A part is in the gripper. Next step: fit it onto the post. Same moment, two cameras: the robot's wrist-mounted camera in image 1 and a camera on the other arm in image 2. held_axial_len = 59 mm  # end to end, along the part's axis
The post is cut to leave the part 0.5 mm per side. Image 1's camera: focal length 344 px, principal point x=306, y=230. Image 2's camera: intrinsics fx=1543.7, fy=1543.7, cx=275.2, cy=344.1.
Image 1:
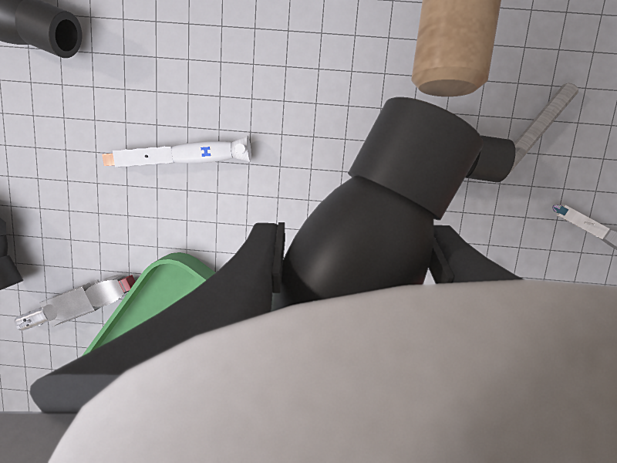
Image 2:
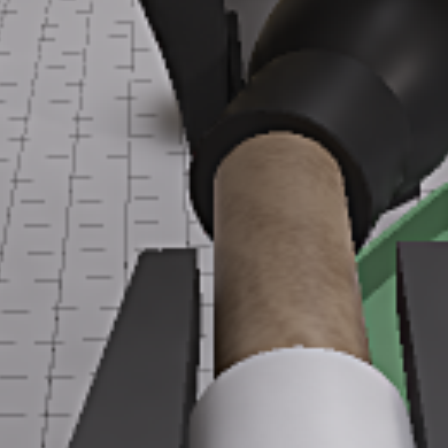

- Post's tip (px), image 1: x=446, y=88
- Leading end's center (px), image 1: x=432, y=124
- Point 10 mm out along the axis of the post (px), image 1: x=439, y=138
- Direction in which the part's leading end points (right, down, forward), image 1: [0.47, -0.88, -0.11]
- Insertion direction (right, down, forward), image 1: [0.11, -0.99, -0.11]
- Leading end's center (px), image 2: x=277, y=199
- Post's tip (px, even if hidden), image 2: x=277, y=184
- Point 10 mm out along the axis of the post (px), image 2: x=274, y=144
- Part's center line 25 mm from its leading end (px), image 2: x=340, y=112
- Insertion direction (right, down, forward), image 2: [0.04, 0.55, -0.83]
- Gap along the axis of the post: 6.2 mm
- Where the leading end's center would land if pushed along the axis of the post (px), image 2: x=279, y=224
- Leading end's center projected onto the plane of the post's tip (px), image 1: x=436, y=95
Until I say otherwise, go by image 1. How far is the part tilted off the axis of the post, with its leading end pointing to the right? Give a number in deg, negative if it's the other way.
20
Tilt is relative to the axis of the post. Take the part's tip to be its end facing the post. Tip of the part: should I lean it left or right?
Left.
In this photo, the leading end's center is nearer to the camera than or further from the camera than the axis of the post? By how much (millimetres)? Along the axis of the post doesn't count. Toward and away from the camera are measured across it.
4.8 mm further
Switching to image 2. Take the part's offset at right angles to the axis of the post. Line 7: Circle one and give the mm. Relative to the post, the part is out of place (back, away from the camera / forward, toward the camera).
Back, away from the camera, 5.2 mm
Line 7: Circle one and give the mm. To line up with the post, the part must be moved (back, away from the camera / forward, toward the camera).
Forward, toward the camera, 5.2 mm
